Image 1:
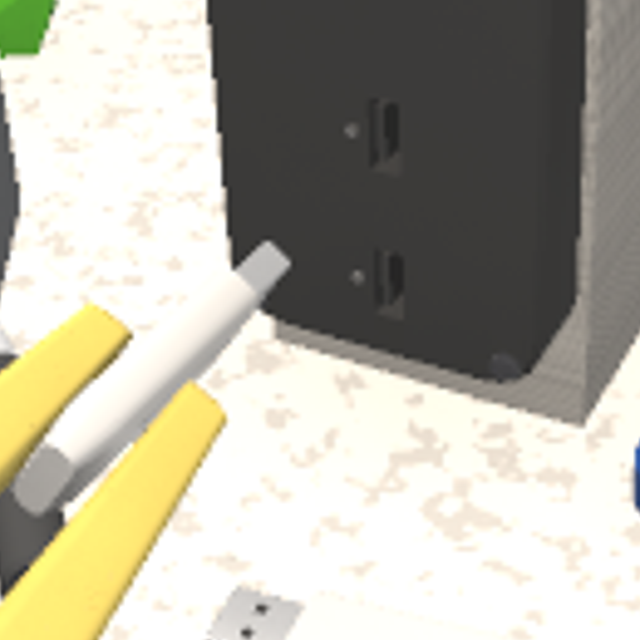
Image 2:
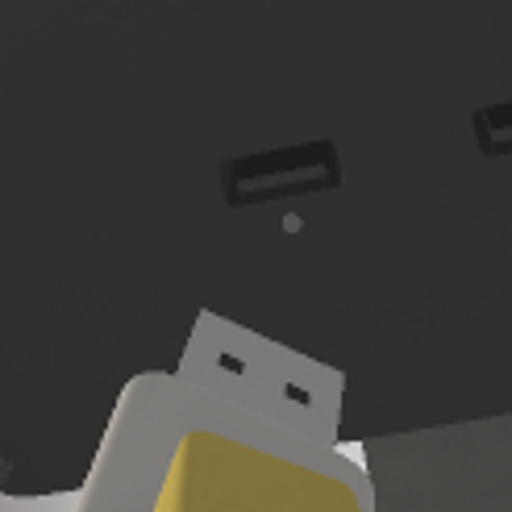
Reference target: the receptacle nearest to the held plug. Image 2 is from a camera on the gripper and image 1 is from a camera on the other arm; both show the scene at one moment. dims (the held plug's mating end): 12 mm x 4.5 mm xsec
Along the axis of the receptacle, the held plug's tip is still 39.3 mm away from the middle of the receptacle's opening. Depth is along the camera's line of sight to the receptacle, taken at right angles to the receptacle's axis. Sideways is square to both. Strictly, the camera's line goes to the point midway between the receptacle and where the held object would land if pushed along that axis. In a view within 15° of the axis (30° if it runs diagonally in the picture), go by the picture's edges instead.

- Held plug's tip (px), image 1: (259, 276)
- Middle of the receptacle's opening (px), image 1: (384, 137)
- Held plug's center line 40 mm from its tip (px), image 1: (90, 434)
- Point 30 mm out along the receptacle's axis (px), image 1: (285, 239)
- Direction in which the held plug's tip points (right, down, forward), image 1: [0.44, -0.38, 0.81]
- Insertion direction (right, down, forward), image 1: [0.46, -0.45, 0.77]
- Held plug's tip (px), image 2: (263, 364)
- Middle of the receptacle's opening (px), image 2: (279, 173)
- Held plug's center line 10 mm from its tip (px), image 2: (245, 439)
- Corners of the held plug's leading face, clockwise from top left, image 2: (202, 306), (345, 372), (325, 422), (182, 356)
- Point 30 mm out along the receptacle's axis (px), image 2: (270, 318)
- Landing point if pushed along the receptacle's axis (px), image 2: (277, 162)
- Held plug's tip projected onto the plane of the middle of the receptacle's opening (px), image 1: (391, 139)
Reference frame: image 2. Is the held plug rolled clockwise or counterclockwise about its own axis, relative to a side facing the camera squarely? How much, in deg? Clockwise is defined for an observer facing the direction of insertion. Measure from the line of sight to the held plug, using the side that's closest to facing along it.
Clockwise, 8°
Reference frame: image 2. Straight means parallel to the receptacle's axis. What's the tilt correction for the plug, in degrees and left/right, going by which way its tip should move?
5° left
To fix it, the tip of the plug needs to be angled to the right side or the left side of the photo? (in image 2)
It needs to be angled to the left side.
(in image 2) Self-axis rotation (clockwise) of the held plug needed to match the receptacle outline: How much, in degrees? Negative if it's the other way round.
-34
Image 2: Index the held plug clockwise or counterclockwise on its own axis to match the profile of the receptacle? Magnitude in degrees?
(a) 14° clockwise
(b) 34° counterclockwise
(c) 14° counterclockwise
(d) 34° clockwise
b
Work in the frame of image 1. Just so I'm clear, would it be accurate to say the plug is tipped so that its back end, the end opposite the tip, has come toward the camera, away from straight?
Yes
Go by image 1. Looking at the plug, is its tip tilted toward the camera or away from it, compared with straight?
away
